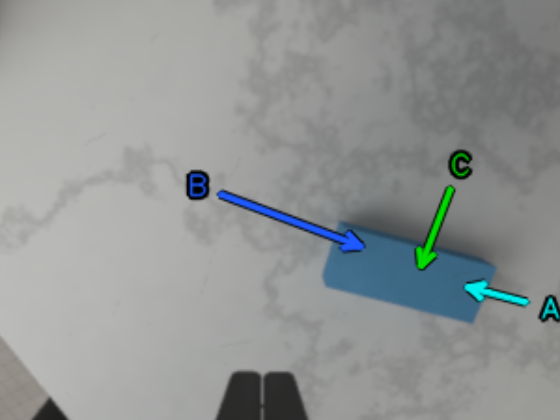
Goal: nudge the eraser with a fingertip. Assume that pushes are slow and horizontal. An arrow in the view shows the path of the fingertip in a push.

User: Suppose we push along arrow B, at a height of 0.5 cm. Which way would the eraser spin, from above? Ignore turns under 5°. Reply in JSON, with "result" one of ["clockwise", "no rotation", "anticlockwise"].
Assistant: {"result": "no rotation"}
